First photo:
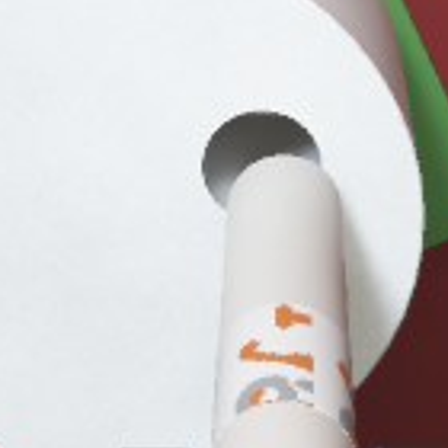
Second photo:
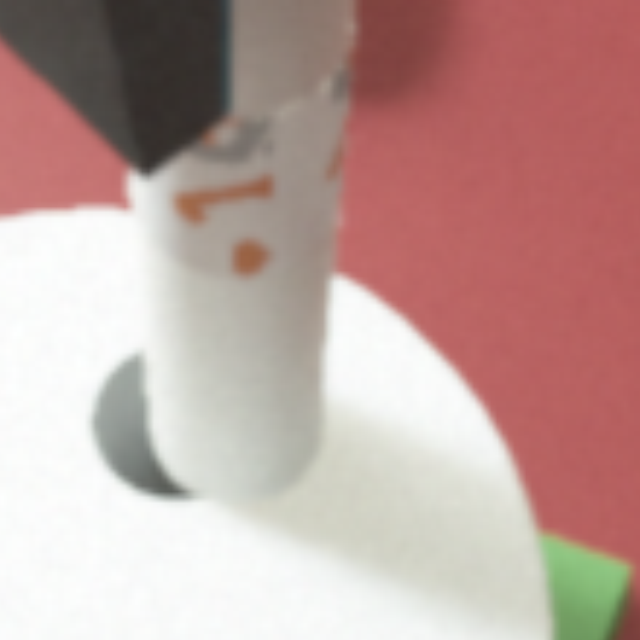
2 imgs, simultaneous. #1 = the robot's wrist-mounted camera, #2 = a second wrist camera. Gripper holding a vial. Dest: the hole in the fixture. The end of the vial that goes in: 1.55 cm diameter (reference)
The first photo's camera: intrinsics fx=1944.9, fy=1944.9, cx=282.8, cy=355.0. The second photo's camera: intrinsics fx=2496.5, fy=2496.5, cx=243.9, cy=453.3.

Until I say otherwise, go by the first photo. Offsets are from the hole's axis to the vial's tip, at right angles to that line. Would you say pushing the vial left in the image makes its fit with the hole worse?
No
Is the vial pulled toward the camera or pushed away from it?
pushed
